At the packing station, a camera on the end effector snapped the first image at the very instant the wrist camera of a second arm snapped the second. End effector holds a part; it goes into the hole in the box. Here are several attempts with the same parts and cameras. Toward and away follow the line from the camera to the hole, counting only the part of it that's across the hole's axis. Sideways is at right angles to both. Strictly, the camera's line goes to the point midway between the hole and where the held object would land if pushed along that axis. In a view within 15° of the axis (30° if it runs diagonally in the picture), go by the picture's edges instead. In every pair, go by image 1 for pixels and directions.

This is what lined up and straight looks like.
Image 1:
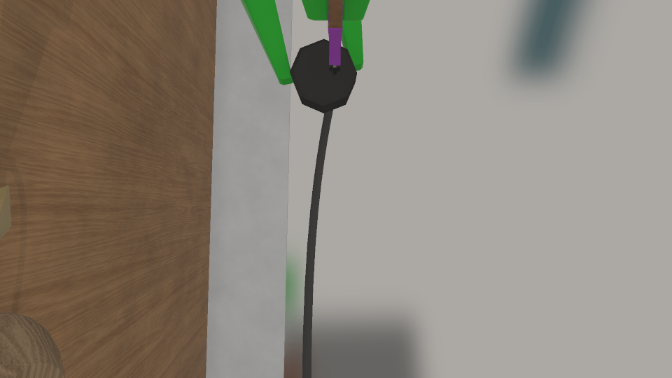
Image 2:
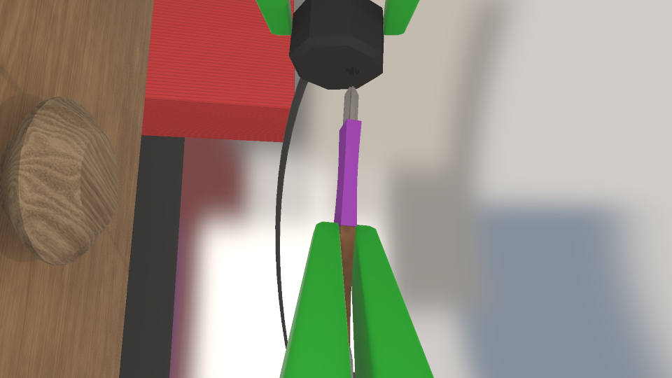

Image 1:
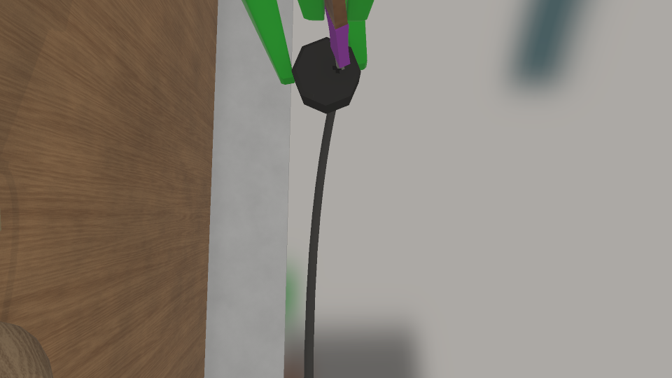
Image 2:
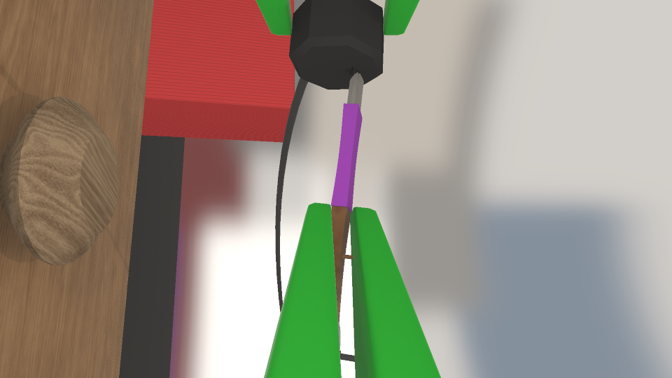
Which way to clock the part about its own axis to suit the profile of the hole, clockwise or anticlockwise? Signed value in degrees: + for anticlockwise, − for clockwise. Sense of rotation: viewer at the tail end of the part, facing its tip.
-24

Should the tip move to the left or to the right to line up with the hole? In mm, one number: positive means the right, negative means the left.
-2

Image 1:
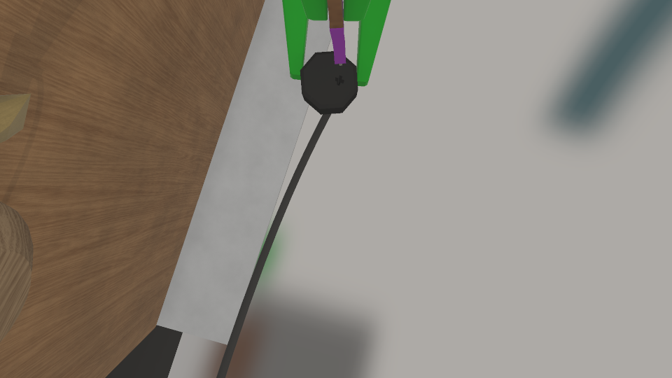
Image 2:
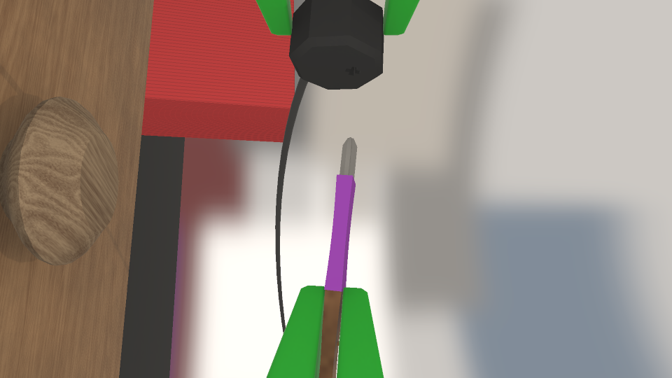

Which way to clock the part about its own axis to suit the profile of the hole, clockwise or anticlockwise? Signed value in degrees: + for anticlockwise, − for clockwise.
-21

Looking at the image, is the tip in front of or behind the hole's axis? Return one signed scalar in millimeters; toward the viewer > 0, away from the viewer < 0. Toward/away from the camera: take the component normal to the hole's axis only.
-1

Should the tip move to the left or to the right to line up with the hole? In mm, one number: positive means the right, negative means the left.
0

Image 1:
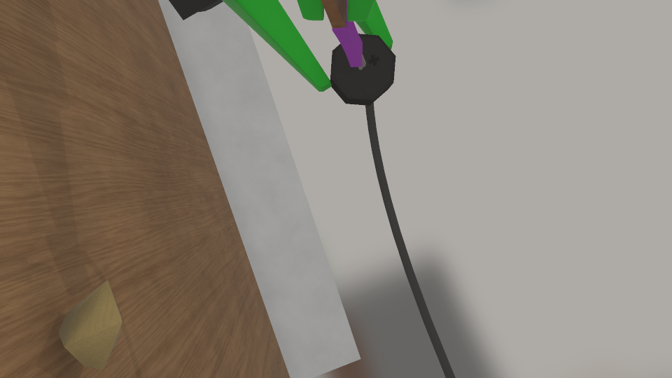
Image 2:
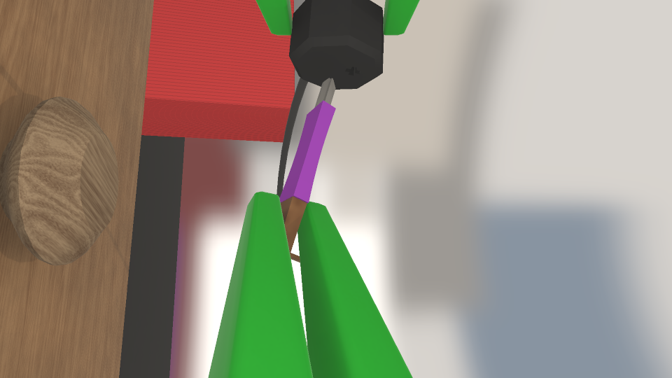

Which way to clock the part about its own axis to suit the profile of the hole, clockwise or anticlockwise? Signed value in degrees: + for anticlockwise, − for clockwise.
19

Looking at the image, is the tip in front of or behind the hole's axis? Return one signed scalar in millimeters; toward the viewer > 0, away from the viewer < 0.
6

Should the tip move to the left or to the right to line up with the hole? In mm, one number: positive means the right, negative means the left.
4
